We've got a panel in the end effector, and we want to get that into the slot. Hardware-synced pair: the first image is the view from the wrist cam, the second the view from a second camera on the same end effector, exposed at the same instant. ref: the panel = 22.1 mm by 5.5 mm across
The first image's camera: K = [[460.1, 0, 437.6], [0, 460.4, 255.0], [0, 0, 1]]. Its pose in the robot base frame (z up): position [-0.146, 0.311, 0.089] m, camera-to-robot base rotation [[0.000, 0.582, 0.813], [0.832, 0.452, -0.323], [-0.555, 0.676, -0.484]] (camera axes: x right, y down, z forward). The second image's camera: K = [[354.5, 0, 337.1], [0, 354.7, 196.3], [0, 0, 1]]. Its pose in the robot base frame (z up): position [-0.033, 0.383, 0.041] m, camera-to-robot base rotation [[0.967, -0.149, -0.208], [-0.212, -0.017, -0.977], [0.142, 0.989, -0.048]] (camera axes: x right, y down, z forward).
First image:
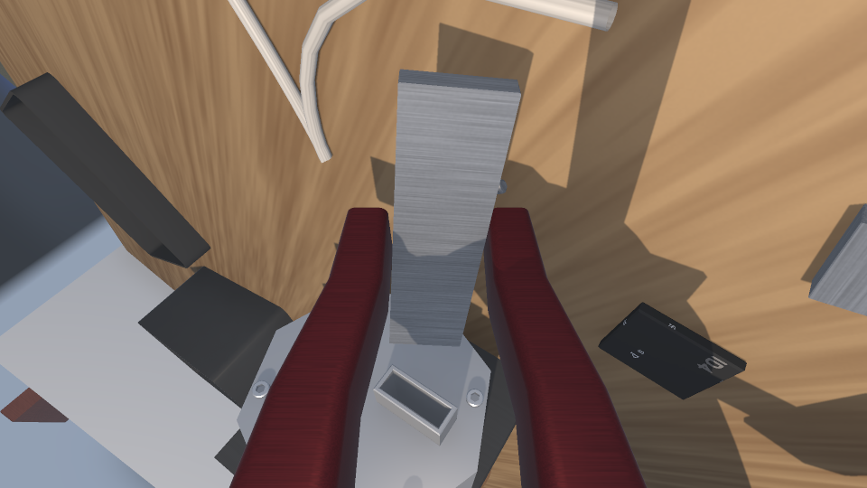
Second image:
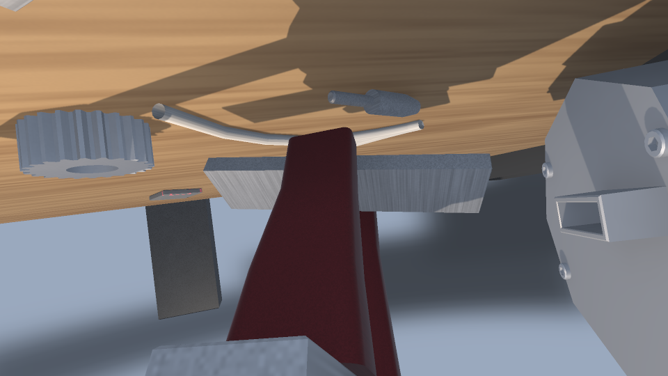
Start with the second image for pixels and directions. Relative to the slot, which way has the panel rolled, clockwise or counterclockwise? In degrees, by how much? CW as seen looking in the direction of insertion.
34° counterclockwise
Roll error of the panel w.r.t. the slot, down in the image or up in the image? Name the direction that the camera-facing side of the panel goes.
Up
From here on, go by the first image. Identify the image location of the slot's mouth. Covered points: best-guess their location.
(414, 397)
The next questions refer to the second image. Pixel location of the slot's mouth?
(576, 216)
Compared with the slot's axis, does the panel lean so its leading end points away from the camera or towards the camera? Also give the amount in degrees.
1° away
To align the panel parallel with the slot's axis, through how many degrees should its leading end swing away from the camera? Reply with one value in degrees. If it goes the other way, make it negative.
-1
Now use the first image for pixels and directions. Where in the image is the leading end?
(424, 337)
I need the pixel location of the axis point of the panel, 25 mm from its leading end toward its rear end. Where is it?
(431, 288)
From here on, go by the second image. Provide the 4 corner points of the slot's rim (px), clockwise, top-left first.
(556, 202), (596, 202), (602, 234), (560, 227)
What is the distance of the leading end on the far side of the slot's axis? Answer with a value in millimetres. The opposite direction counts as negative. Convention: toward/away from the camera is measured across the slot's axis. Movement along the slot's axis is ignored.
3.2
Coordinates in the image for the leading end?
(484, 185)
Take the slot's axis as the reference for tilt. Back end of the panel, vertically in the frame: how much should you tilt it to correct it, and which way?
9°, down
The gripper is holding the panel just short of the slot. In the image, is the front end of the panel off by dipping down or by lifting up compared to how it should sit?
down
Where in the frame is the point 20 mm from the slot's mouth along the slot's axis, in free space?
(498, 226)
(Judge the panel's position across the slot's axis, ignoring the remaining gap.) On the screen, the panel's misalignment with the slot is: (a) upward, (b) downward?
(a) upward
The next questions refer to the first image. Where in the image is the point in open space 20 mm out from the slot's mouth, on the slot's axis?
(412, 376)
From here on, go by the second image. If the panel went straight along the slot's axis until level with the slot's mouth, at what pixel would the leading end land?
(563, 173)
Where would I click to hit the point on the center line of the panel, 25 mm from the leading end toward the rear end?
(398, 185)
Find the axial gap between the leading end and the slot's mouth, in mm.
21.3
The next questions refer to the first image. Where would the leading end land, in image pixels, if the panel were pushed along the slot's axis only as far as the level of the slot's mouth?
(426, 364)
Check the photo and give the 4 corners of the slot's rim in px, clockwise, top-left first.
(392, 369), (451, 408), (438, 428), (379, 387)
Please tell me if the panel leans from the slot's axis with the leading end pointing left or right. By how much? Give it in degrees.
6° left
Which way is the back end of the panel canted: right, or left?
It's canted right.
